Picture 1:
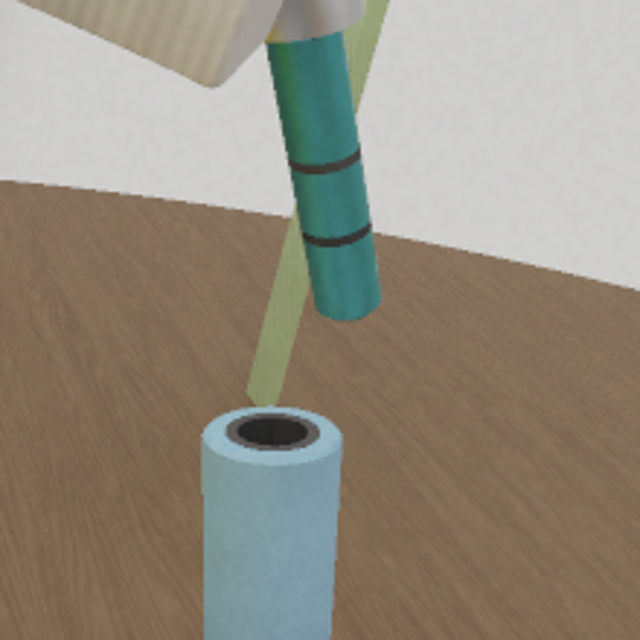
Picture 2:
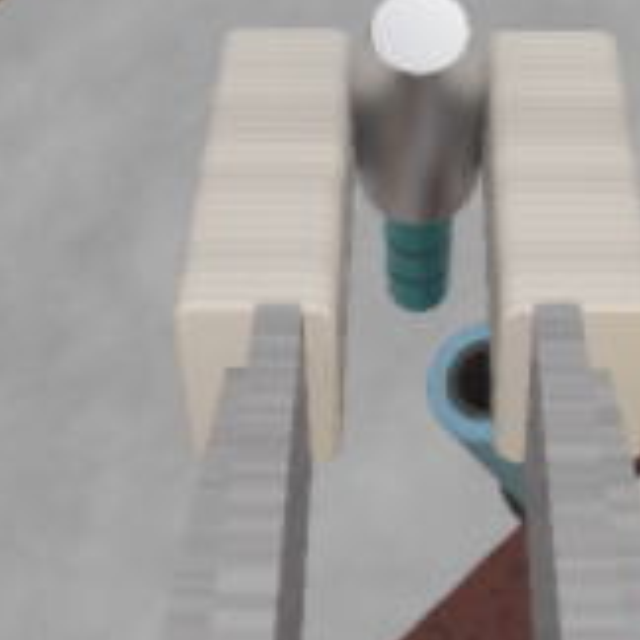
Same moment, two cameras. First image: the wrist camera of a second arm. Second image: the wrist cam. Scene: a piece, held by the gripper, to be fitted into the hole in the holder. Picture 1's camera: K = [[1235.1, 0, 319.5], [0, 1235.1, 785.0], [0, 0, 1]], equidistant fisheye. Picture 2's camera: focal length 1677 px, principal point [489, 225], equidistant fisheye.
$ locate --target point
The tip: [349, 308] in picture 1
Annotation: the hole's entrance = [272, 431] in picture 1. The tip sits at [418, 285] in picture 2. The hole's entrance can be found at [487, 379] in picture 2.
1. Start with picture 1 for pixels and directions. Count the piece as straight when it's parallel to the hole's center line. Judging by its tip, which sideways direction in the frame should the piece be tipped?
Left

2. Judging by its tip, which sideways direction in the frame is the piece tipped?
Right

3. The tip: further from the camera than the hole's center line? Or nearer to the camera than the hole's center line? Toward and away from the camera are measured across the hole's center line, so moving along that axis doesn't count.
further

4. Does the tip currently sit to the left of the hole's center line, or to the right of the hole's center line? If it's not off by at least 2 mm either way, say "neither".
right

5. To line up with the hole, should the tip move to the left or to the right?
left

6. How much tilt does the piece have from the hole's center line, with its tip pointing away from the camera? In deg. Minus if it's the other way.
+16.3

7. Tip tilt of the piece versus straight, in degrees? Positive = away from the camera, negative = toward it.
+16.3°

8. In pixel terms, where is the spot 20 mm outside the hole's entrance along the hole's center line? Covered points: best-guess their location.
[278, 235]

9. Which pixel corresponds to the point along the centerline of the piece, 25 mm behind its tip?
[309, 71]

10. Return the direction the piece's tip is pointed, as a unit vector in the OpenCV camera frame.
[0.14, 0.55, 0.82]

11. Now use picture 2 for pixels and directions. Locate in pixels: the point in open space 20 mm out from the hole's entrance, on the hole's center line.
[427, 308]

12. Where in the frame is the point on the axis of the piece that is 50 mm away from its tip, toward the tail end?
[419, 58]

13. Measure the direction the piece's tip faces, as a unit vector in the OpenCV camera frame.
[-0.04, 0.37, 0.93]

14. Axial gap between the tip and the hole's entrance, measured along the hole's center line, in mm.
13 mm

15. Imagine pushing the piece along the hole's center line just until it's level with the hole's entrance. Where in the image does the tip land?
[456, 330]

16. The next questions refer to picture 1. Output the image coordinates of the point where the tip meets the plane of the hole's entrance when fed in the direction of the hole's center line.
[342, 429]

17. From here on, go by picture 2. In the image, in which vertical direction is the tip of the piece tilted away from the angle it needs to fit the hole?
Up

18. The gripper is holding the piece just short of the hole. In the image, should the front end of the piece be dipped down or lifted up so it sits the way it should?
down

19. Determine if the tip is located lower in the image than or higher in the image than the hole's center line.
higher
